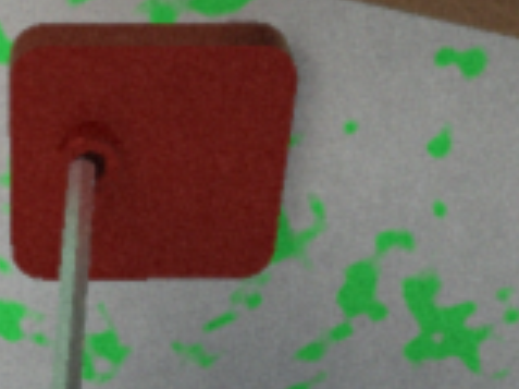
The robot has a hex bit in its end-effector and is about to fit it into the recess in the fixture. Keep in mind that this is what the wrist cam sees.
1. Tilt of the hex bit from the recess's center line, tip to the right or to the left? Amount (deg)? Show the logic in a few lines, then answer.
Tip at (82, 169)
30 mm back along its center line: (69, 339)
If it were straight, that would be at (91, 324)
The difference has a component of 23.0 px to the left
At about 10.71 px/mm, that's 23.0 / 10.71 = 2.1 mm
Its tail end leans asin(2.1 / 30) = 4° that way, so its tip points to the right
Final answer: Right, 4°

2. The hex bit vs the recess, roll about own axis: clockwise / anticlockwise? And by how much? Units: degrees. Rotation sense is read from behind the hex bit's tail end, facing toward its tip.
Unclear from this view: probably between 15° clockwise and 15° anticlockwise. I'd look again from closer, or from another side.

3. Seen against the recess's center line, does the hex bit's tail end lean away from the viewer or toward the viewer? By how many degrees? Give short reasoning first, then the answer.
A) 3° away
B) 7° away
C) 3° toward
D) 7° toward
If it were straight, the hex bit would be seen about 28° from end-on
It's seen about 31° from end-on
Its tail end leans 31 - 28 = 3° away from the viewer, so its tip points toward the viewer
Final answer: A
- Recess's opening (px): (91, 166)

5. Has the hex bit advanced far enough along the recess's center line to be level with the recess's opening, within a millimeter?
Yes
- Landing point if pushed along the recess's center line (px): (82, 168)
